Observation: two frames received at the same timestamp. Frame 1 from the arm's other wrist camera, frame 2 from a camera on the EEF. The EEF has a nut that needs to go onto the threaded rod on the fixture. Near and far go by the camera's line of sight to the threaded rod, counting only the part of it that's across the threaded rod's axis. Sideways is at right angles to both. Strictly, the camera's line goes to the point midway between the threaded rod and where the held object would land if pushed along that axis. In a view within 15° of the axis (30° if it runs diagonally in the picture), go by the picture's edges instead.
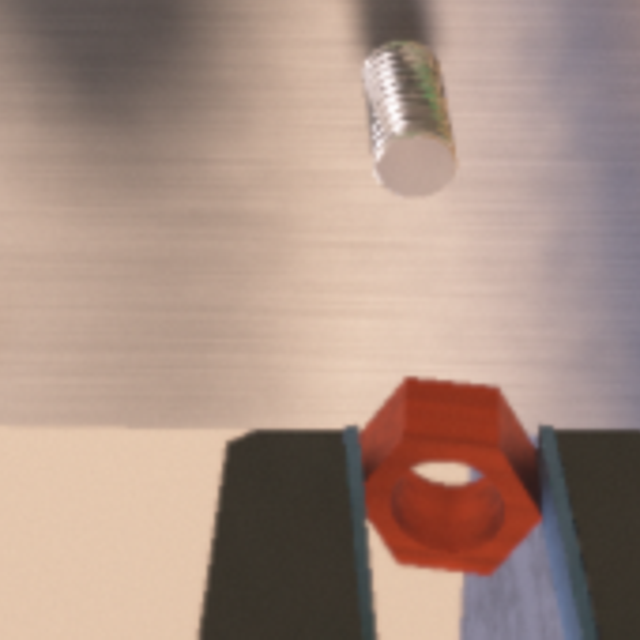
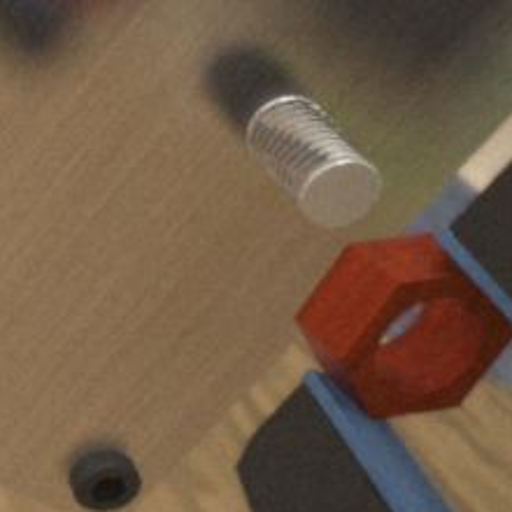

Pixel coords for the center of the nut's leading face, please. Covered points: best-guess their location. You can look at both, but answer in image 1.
(448, 440)
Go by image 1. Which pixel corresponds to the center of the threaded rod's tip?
(415, 167)
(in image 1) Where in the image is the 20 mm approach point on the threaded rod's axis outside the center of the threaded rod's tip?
(452, 410)
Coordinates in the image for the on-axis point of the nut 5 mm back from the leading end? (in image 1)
(447, 506)
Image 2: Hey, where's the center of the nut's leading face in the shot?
(374, 302)
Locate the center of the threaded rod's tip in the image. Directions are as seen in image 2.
(341, 194)
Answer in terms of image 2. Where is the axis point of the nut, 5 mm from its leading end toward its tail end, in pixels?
(428, 346)
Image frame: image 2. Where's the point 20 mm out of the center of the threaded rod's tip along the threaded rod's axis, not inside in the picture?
(492, 368)
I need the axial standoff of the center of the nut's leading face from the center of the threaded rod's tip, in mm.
16.5 mm
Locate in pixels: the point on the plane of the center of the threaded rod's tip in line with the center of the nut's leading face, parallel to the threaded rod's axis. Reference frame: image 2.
(265, 167)
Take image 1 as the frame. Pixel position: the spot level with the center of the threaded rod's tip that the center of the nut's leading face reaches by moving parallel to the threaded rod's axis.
(419, 240)
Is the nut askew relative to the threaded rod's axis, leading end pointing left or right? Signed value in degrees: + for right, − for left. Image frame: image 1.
+7
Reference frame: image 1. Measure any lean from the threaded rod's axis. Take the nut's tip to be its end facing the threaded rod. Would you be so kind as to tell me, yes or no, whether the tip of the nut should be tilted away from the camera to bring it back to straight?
No
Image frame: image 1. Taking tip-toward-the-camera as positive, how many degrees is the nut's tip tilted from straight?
-6 degrees
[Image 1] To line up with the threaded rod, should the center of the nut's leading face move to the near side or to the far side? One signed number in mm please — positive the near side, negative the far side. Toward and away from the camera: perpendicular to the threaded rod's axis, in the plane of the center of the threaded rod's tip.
+6.5
